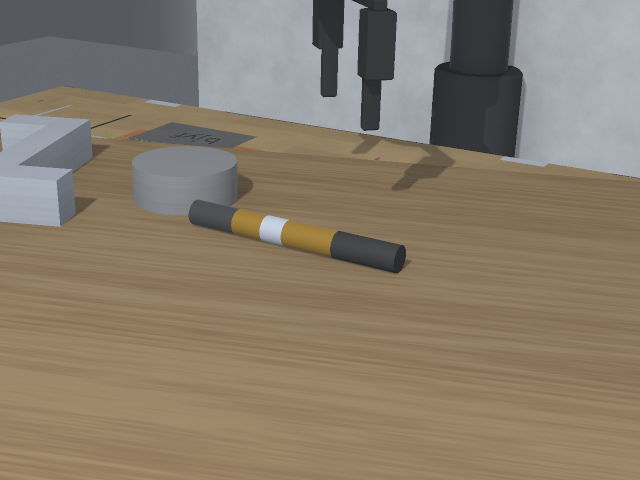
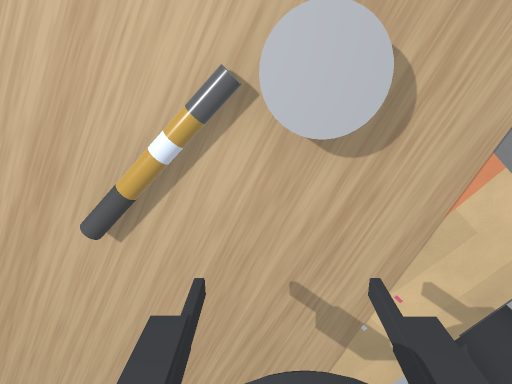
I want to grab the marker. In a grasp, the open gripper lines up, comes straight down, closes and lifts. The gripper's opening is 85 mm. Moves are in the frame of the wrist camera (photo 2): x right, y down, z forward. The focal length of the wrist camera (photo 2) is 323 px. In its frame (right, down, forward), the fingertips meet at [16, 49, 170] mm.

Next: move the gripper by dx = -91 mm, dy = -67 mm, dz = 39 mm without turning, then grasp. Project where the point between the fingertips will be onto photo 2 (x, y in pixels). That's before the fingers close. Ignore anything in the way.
[140, 164]

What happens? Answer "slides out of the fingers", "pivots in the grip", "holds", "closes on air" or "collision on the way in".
holds
